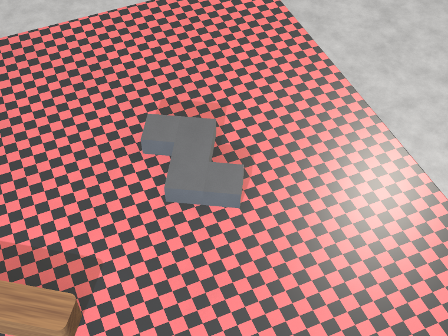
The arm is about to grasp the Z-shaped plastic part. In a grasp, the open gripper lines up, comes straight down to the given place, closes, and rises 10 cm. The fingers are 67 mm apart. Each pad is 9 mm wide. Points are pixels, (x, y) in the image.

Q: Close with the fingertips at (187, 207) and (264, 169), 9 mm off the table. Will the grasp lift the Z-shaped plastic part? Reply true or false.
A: false
